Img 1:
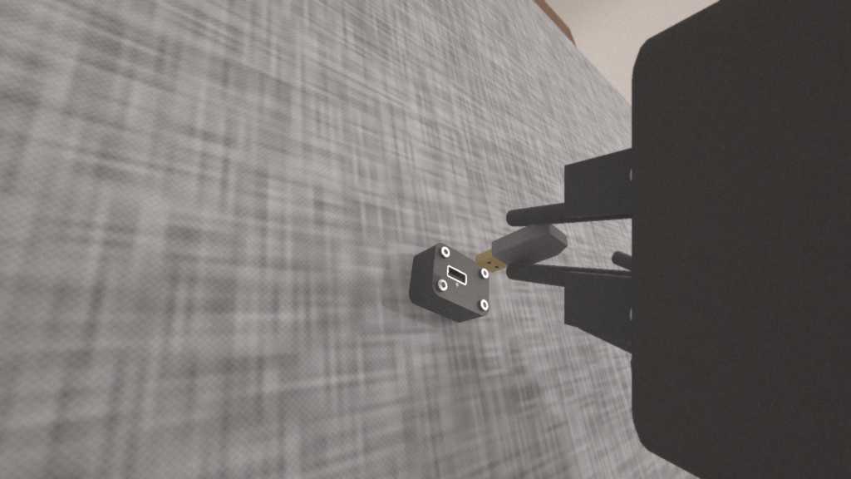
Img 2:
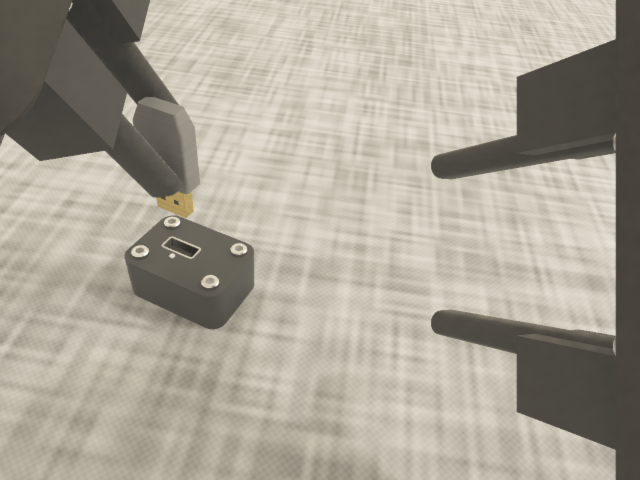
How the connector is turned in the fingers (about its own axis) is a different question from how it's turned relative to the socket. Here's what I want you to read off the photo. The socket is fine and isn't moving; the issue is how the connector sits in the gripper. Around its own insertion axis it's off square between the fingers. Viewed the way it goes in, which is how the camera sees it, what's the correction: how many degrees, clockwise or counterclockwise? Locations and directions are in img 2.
26 degrees counterclockwise
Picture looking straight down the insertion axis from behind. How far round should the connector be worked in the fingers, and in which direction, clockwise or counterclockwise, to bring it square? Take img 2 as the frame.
26° counterclockwise
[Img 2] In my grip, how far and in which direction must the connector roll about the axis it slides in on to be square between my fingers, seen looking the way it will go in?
26° counterclockwise
